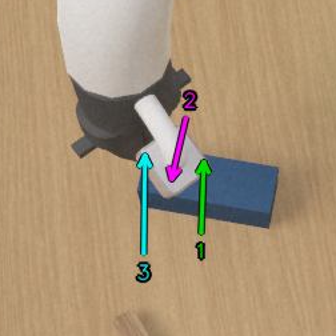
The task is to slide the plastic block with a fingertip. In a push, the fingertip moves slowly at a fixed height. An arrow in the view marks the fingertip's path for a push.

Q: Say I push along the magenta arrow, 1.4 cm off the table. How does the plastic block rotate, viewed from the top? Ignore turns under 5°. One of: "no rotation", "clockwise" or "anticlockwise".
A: anticlockwise
